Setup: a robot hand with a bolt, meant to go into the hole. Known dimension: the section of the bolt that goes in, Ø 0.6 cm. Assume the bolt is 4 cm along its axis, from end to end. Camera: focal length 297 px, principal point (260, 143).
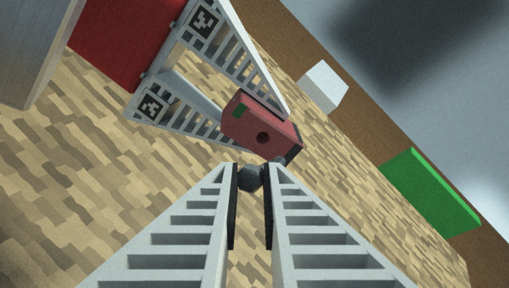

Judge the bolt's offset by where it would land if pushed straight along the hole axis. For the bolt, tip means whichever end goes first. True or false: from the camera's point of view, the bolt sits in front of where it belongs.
True
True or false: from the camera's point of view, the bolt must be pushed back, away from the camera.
True
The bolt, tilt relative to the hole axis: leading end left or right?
Right
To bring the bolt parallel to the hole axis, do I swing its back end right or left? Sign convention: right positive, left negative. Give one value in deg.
19
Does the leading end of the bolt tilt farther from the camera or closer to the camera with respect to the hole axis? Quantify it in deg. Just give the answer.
Farther, 27°
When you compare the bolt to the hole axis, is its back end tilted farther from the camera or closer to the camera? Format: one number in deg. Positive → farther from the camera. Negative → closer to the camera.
-27
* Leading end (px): (280, 161)
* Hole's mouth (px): (263, 139)
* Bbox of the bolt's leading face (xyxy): [274, 155, 285, 167]
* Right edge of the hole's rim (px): (269, 137)
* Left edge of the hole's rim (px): (256, 140)
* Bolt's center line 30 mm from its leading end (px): (257, 174)
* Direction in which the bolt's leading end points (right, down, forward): [0.35, -0.10, 0.93]
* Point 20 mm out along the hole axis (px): (266, 157)
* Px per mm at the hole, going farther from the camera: 1.6
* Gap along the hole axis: 28.1 mm
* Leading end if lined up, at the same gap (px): (267, 166)
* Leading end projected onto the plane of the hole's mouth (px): (273, 135)
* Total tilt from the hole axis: 33°
